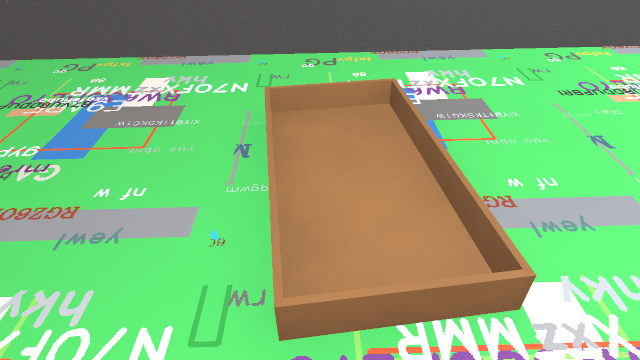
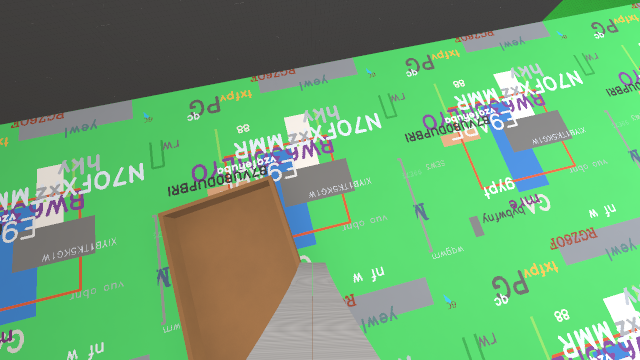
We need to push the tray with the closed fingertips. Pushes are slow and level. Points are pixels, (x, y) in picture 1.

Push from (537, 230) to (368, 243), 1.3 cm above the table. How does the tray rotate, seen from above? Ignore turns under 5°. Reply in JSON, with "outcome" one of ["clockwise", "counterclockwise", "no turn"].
{"outcome": "clockwise"}
